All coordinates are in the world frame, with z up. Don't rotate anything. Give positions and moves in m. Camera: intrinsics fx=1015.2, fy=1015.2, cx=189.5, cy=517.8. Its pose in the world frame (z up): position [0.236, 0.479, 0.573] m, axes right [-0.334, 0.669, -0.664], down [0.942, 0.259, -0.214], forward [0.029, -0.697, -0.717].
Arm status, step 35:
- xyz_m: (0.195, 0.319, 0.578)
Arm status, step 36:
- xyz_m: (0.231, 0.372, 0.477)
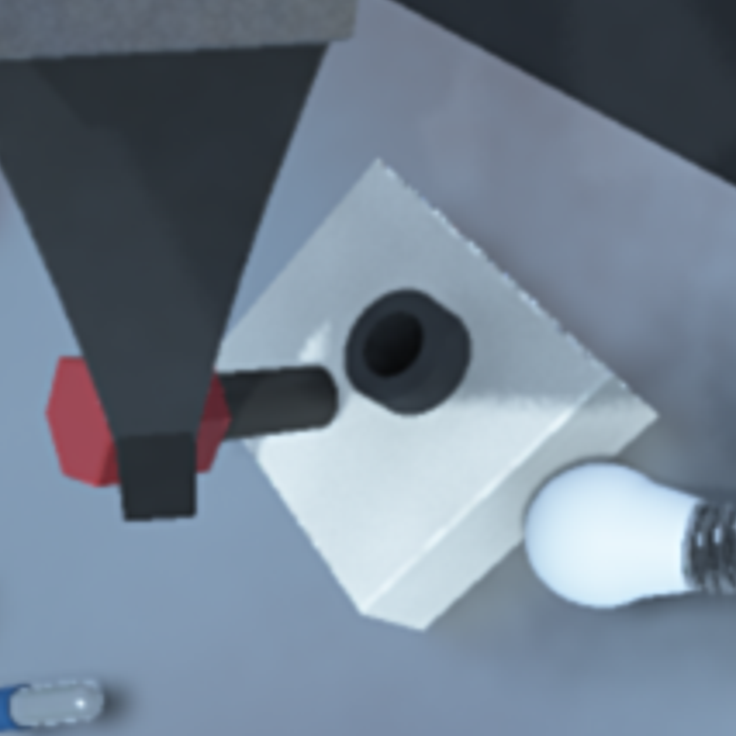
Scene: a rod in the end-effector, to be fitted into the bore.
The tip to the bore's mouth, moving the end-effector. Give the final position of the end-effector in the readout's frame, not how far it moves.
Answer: (0.220, 0.381, 0.475)
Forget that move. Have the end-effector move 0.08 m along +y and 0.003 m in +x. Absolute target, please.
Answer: (0.234, 0.452, 0.477)
